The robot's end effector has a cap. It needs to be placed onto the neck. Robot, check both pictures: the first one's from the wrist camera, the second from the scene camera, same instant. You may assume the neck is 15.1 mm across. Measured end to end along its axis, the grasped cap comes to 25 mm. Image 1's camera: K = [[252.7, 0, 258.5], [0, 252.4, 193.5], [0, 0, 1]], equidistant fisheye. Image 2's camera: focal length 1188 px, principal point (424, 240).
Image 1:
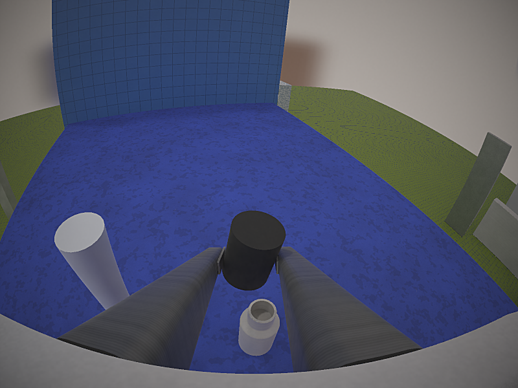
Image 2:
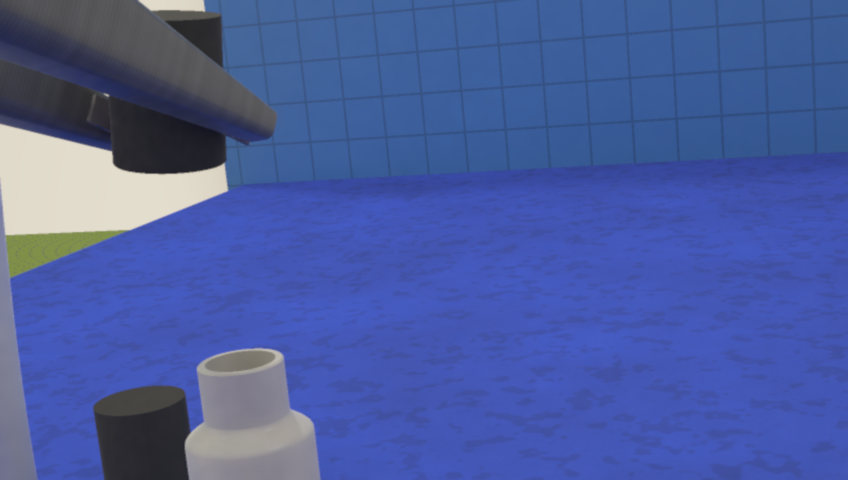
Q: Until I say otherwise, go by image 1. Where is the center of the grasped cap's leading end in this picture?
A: (245, 271)
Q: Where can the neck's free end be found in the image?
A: (262, 310)
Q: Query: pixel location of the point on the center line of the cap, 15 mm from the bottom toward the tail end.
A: (252, 248)
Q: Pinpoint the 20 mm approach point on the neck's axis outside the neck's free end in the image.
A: (266, 290)
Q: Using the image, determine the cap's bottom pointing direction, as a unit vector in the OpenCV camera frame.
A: [-0.22, 0.79, 0.56]
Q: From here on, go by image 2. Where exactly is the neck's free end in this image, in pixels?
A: (240, 360)
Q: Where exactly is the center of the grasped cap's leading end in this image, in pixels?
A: (170, 162)
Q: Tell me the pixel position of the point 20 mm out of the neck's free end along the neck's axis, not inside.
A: (225, 248)
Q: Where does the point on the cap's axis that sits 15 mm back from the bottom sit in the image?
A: (166, 76)
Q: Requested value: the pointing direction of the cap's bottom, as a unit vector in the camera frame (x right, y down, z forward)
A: [-0.01, 0.96, 0.27]
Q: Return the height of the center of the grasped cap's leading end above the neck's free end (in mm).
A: 35.0
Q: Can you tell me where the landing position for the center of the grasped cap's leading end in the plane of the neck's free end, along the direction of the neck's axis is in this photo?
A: (196, 355)
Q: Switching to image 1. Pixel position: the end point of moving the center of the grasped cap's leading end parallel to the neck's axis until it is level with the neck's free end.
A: (241, 310)
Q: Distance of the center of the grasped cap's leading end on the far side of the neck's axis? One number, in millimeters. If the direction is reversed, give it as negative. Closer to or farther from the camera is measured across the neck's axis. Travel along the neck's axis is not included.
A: -2.0
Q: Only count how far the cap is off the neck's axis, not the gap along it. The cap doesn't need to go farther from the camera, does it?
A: Yes, it does.
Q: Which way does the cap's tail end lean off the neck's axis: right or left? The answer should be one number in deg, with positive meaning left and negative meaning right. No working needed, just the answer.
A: -7.6
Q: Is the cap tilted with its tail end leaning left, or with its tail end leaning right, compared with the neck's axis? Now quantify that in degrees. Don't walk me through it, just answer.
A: 7.6° right
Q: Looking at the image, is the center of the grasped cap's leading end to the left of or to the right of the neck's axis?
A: Left
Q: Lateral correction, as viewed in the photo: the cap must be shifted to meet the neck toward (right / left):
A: Right
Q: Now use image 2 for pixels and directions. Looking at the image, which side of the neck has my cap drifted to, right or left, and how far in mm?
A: Left, 7.4 mm
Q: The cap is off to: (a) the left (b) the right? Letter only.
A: a
